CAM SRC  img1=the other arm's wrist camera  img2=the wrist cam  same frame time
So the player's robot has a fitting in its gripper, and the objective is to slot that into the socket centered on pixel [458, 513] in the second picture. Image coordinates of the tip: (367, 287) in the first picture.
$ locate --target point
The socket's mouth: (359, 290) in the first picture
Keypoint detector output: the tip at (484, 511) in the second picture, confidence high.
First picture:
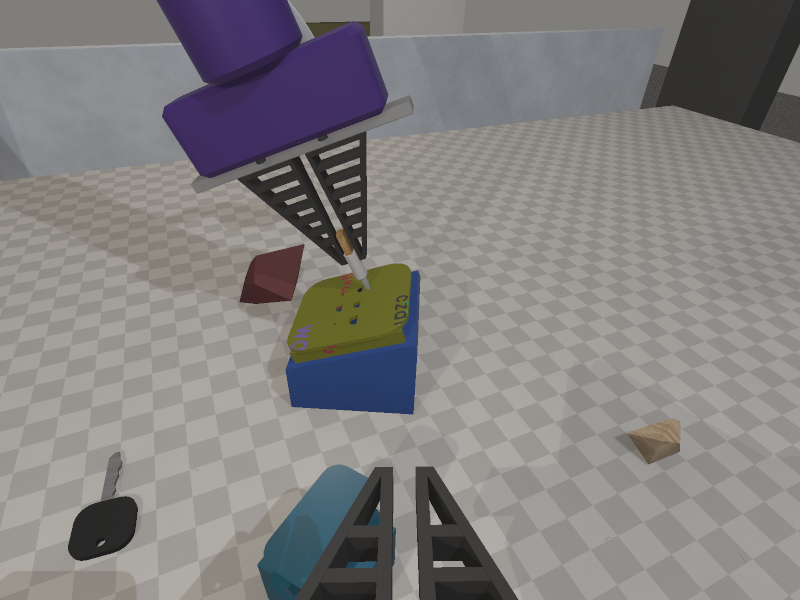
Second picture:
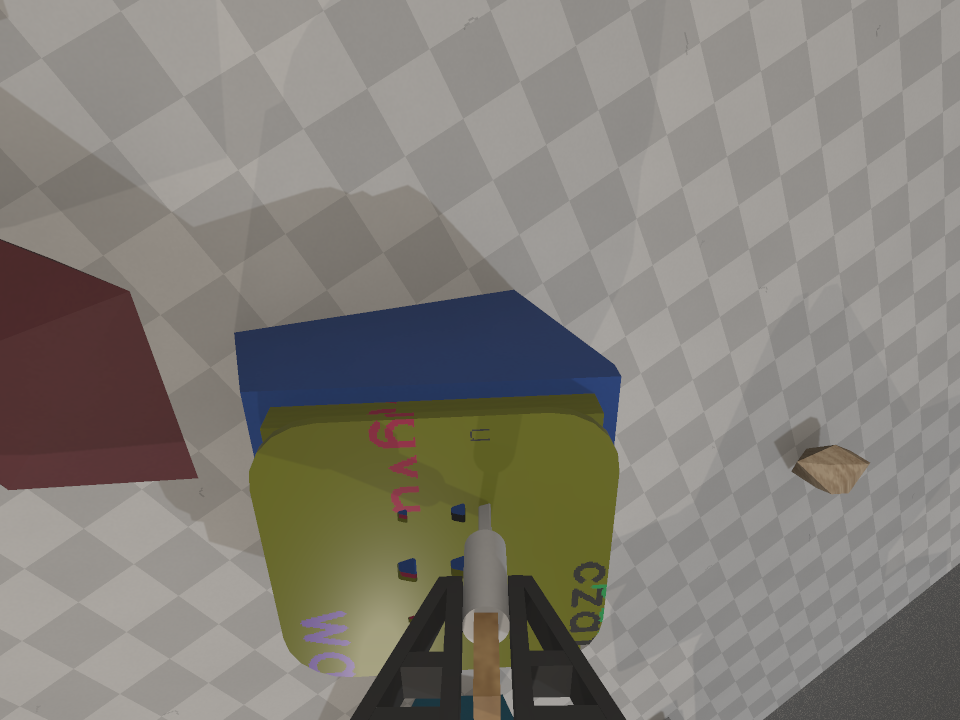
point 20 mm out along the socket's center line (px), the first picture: (348, 263)
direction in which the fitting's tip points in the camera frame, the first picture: [0.35, 0.75, 0.56]
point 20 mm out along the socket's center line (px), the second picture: (461, 591)
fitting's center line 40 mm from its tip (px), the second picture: (486, 706)
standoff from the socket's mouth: 0.3 mm
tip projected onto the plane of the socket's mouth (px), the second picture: (484, 510)
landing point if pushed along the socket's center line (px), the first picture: (368, 288)
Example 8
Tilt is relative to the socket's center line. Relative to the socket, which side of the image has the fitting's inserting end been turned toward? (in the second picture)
Right
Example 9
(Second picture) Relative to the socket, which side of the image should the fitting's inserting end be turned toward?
Left
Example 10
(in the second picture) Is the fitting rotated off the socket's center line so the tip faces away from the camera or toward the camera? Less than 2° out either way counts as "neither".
neither
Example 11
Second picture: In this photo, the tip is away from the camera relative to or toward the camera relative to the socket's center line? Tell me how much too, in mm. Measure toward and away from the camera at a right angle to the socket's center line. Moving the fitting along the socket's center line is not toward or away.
toward, 0.1 mm
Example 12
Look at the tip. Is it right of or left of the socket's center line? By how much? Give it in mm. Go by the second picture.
right, 5.3 mm
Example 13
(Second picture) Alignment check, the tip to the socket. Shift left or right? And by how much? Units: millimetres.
left, 5.3 mm
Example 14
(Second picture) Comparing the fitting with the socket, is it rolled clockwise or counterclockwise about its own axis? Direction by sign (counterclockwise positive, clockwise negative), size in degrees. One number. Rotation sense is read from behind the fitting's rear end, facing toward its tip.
0
